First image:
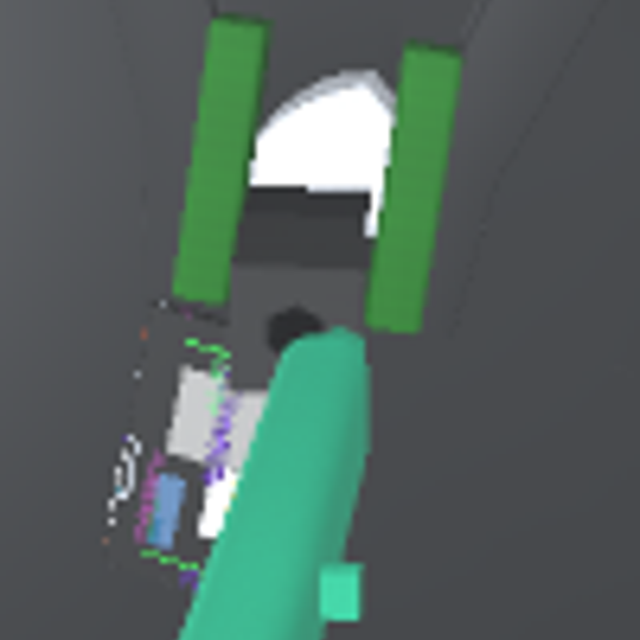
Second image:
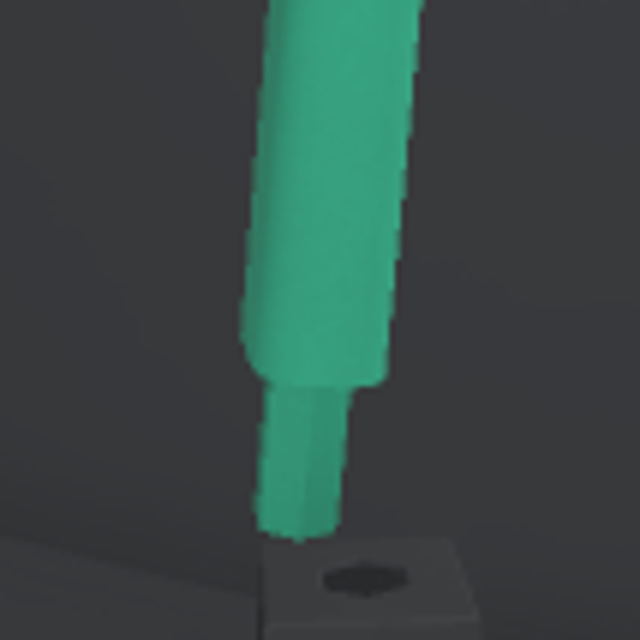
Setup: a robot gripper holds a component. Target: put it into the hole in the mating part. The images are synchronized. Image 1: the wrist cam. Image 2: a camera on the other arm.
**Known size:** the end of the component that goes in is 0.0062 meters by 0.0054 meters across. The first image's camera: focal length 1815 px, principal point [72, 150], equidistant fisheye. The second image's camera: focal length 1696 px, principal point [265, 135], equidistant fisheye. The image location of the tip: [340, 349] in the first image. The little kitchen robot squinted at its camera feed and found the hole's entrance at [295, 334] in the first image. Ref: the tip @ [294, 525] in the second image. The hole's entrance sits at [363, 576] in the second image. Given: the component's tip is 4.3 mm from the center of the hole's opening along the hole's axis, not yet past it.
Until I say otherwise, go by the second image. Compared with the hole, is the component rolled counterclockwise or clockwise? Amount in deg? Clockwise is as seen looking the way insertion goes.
Can't tell exactly from this view: probably between 0° and 29° counterclockwise. I'd look again from closer, or from another side.
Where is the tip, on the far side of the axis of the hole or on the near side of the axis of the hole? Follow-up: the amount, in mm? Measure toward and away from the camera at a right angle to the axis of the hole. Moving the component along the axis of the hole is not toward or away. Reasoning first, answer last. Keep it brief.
The second image: tip at [294, 525], hole at [363, 576]
The first image: tip at [340, 349], hole at [295, 334]
Let g be the gap along the axis, d the offset away from the second image's camera, and s the offset to the right in the second image
s ≈ -4.8 mm
In the second image it looks 3.6 mm out along the axis: 0.93 g + 0.38 d + 0.01 s = 3.6
In the first image it looks 1.1 mm out along the axis: 0.45 g + 0.89 d = 1.1
Solving: g = 4.3 mm, d = -0.9 mm
Answer: 0.9 mm to the near side
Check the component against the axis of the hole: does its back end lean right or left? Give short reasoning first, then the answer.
Tip at [294, 525]
30 mm back along its center line: [334, 94]
If it were straight, that would be at [290, 92]
The difference has a component of 43.5 px right
At about 15.12 px/mm, that's 43.5 / 15.12 = 2.9 mm
Its back end leans asin(2.9 / 30) = 6° that way, so its tip points left
Answer: right
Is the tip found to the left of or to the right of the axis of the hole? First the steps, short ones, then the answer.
Tip at [294, 525], hole at [363, 576]
Gap along the axis ≈ 4.3 mm
Pushed straight in, it lands at [294, 582]
Its miss has a component of 68.5 px left
Scale that way ≈ 14.15 px/mm
Offset = 68.5 / 14.15 = 4.8 mm
Answer: left
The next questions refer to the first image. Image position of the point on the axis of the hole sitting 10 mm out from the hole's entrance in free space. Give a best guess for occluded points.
[290, 378]
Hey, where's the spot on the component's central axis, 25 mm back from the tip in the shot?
[306, 468]
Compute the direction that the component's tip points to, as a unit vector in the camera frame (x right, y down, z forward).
[0.26, -0.34, 0.90]
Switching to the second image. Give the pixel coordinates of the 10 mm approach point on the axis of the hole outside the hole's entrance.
[363, 442]
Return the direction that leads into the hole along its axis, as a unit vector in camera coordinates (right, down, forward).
[0.01, 0.99, 0.13]
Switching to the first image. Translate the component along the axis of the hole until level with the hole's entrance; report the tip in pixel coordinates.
[341, 331]
